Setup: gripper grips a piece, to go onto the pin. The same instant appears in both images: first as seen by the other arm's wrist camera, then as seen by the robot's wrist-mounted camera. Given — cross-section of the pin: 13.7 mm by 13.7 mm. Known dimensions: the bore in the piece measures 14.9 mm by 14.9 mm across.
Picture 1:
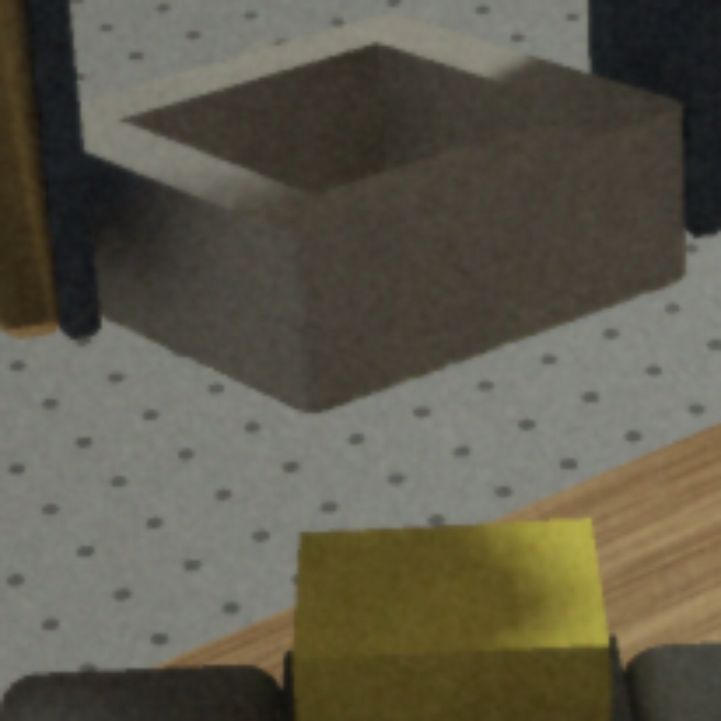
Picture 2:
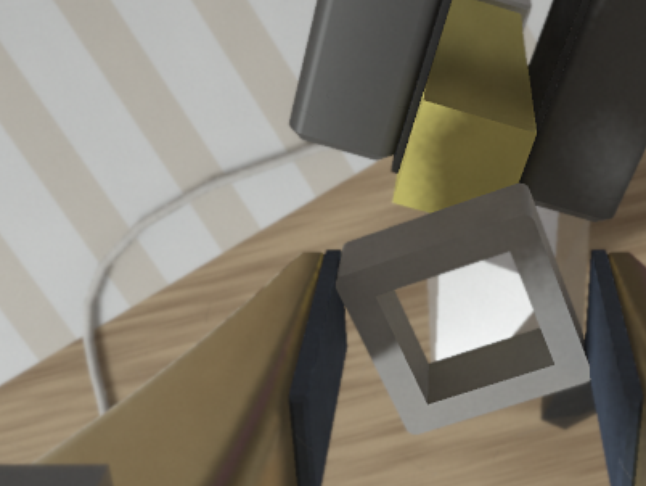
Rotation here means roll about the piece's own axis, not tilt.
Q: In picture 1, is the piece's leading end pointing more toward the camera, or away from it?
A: away

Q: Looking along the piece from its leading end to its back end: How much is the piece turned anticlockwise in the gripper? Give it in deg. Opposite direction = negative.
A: -20

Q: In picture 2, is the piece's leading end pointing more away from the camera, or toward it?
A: away
